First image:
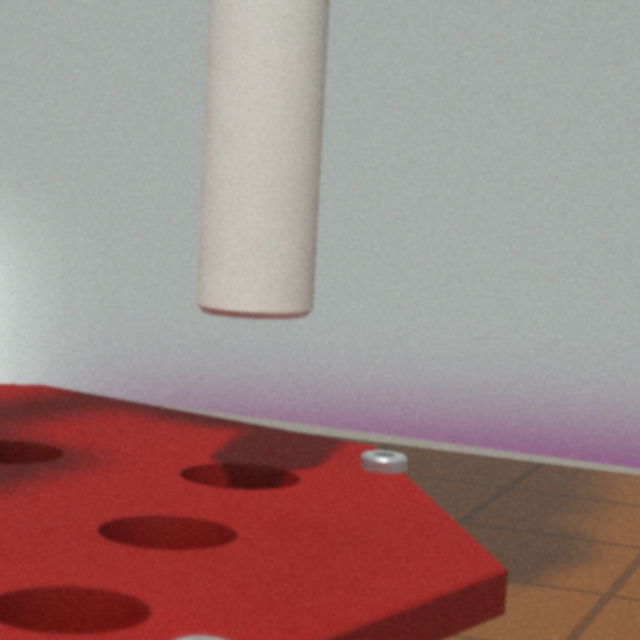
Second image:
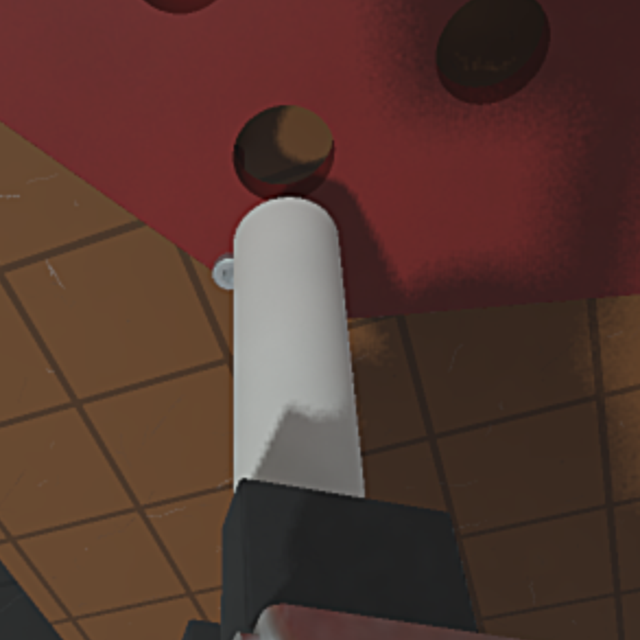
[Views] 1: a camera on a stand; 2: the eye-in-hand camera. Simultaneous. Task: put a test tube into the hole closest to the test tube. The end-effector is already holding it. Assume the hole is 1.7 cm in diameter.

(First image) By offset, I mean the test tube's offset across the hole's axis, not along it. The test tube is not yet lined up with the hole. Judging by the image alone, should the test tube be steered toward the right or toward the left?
Toward the left
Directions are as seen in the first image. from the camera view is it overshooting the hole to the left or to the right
to the right
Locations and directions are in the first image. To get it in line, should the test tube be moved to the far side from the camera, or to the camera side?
To the camera side, 0.7 mm.
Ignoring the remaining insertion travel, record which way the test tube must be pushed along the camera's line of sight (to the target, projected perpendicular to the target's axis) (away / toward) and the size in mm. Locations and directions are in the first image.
Toward, 0.7 mm
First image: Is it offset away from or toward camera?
Away
